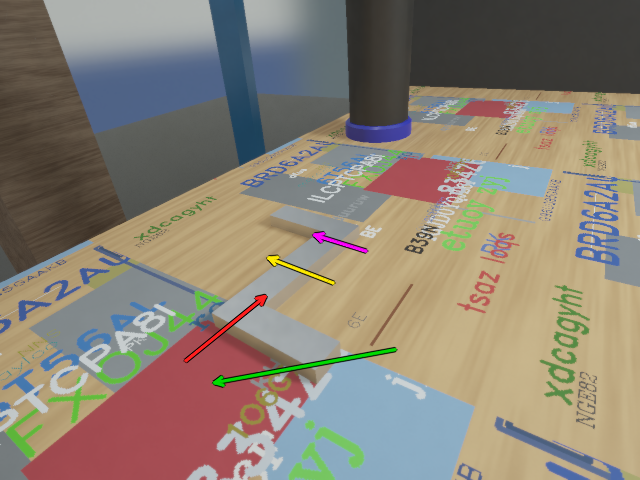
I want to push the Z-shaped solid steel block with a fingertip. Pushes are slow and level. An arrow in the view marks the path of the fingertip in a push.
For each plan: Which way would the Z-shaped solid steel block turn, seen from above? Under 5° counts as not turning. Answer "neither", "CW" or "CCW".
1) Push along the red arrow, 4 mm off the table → neither
